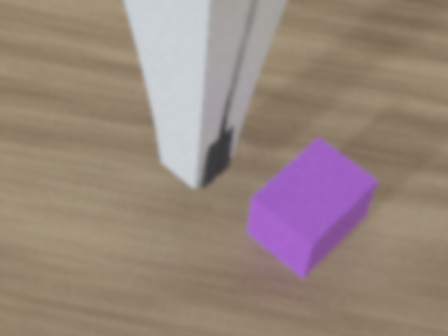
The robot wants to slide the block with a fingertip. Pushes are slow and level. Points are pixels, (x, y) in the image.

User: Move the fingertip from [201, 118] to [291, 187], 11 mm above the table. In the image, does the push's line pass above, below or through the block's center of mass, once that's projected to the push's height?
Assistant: Through it

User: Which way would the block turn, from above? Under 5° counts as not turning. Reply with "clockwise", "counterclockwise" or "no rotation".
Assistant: no rotation
